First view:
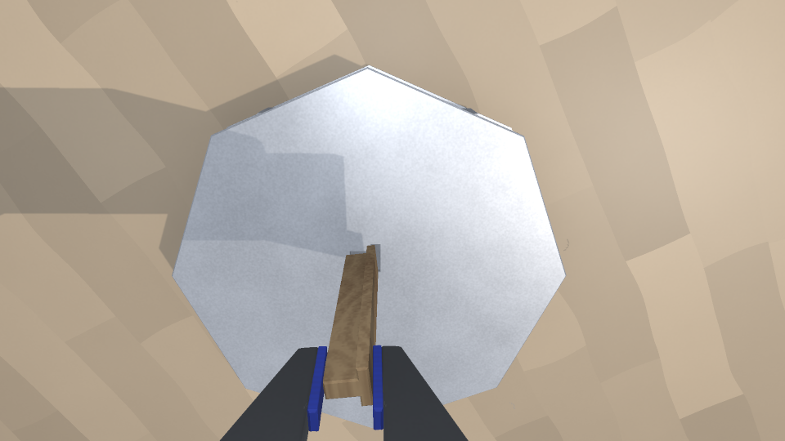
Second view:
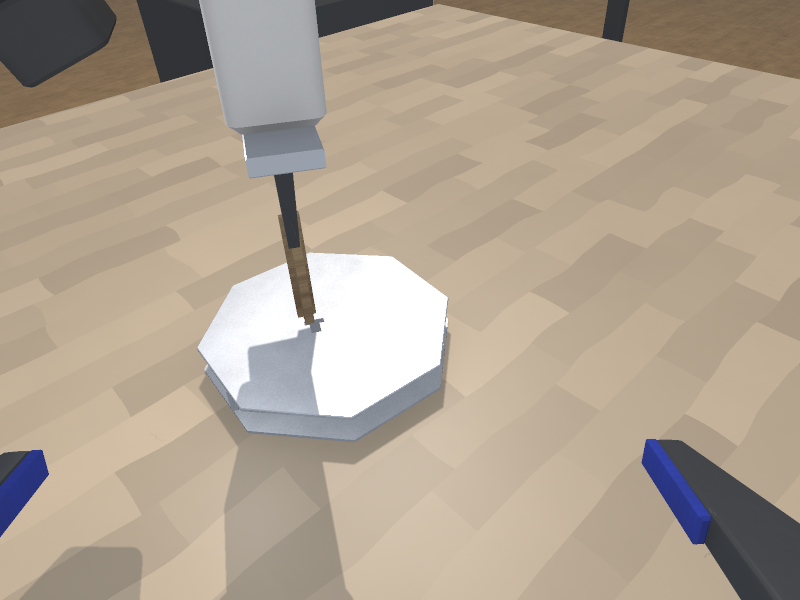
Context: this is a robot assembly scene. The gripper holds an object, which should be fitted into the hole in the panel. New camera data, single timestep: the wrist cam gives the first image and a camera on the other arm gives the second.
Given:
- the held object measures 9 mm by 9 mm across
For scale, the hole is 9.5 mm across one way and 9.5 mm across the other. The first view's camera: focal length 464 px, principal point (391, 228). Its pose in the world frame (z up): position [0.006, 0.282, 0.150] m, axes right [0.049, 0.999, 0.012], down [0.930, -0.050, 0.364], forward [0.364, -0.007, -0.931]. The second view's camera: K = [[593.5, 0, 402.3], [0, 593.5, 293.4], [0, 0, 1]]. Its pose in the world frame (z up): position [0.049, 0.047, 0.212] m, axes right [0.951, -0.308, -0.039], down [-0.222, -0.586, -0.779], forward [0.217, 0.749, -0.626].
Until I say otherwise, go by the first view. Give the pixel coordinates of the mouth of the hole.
(365, 258)
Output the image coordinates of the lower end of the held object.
(361, 259)
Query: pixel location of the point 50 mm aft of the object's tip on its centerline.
(350, 364)
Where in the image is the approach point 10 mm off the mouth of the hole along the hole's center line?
(363, 272)
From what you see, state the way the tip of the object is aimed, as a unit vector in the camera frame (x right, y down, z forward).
[-0.01, -0.36, 0.93]
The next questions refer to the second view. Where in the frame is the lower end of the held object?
(308, 318)
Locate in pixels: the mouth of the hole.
(315, 325)
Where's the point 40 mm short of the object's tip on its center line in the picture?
(296, 251)
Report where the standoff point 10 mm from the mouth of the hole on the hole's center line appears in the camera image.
(312, 310)
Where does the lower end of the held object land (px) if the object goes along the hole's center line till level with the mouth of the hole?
(310, 327)
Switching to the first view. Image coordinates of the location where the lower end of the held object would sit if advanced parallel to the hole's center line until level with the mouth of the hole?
(362, 251)
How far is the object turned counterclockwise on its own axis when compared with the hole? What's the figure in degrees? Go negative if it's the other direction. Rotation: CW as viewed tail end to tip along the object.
+6
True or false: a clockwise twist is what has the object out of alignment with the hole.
False
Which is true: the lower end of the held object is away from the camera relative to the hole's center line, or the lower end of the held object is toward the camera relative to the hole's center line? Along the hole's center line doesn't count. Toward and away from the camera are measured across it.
Toward
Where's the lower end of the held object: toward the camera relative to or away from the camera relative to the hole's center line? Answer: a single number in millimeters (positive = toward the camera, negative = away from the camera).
+2
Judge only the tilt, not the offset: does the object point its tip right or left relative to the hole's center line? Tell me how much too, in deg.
0 degrees
